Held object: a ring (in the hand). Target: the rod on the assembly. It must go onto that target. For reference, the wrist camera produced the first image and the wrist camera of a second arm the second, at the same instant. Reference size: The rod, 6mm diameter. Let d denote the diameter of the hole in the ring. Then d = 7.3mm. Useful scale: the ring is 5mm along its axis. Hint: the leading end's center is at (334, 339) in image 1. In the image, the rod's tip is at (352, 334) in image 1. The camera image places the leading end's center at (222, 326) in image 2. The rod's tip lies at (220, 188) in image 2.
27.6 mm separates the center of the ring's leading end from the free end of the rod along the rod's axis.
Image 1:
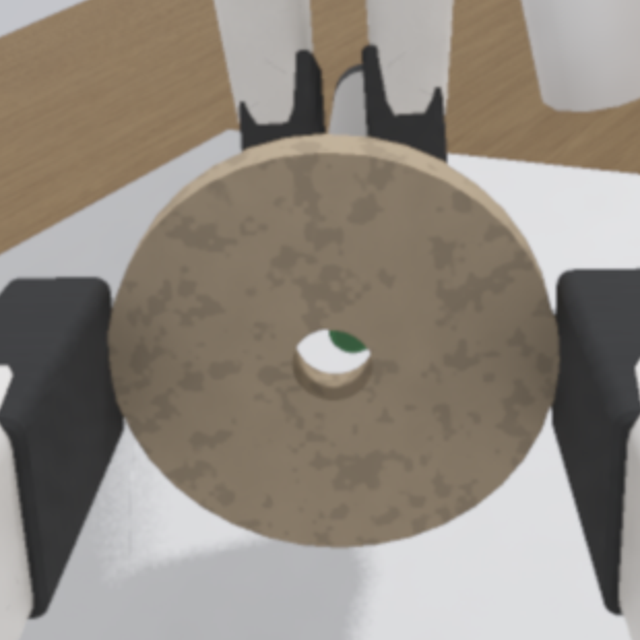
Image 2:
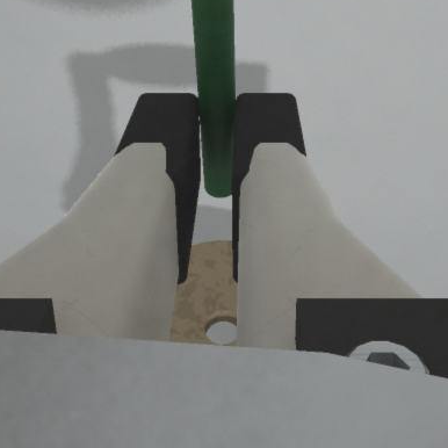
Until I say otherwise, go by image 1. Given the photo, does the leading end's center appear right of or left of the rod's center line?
Left
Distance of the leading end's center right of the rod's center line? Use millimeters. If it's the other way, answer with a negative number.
-1.9
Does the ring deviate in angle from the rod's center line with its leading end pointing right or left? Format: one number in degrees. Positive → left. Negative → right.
-0.1
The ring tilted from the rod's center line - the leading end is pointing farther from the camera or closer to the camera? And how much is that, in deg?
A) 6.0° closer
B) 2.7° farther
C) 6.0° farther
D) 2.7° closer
D
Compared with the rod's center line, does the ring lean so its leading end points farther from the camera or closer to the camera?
Closer
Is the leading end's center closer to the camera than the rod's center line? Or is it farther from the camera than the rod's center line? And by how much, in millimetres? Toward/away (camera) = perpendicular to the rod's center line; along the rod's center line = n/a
Closer, 12.5 mm
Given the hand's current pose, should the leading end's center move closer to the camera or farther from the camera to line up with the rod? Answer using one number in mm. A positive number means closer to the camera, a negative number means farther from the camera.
-12.5
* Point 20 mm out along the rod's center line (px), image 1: (348, 416)
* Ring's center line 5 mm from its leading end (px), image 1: (332, 365)
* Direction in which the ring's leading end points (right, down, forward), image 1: [0.04, -0.41, 0.91]
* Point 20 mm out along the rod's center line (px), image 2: (223, 251)
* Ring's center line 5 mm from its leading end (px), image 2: (223, 338)
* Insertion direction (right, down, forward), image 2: [0.00, -0.72, -0.69]
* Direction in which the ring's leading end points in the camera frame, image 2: [0.01, -0.69, -0.72]
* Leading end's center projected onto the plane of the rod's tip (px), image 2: (218, 245)
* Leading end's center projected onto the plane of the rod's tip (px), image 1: (344, 236)
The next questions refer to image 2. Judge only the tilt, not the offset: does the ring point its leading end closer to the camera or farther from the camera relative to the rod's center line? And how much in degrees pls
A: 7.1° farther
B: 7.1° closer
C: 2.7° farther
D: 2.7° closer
D
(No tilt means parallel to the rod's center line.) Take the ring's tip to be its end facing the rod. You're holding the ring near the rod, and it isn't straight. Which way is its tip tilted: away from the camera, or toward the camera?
toward
